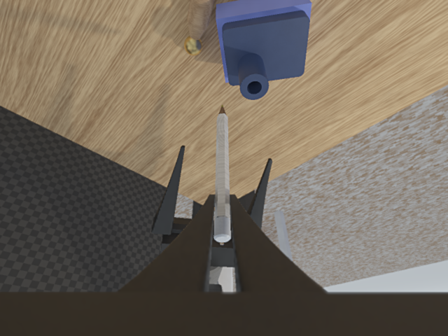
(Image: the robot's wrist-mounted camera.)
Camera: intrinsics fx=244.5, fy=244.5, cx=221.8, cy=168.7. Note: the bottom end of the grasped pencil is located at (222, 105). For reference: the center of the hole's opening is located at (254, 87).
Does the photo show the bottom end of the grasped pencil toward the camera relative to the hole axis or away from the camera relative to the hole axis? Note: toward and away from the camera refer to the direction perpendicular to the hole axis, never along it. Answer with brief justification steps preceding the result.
Leading end at (222, 105), hole at (254, 87)
Gap along the axis ≈ 10.6 mm
Pushed straight in, it lands at (222, 98)
Its miss has a component of 6.6 px away from the camera
Scale that way ≈ 0.96 px/mm
Offset = 6.6 / 0.96 = 6.9 mm
Final answer: Away
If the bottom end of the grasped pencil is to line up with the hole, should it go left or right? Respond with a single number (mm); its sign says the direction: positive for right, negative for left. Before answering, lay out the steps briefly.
Leading end at (222, 105), hole at (254, 87)
Gap along the axis ≈ 10.6 mm
Pushed straight in, it lands at (222, 98)
Its miss has a component of 33.1 px left
Scale that way ≈ 1.09 px/mm
Offset = 33.1 / 1.09 = 30.4 mm
Final answer: 30.4
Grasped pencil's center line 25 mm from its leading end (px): (222, 122)
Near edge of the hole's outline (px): (254, 81)
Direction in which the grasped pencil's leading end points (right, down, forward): [0.00, -0.76, 0.65]
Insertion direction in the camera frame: [-0.01, -0.76, 0.65]
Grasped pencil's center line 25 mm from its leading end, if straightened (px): (222, 122)
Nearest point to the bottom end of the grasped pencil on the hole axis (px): (255, 94)
